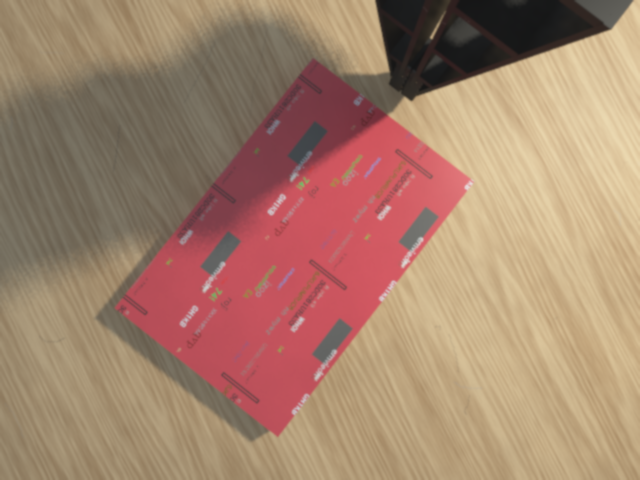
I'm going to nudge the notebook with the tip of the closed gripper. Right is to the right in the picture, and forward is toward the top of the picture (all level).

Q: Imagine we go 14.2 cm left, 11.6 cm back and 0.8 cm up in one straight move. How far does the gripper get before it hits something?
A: About 1.5 cm
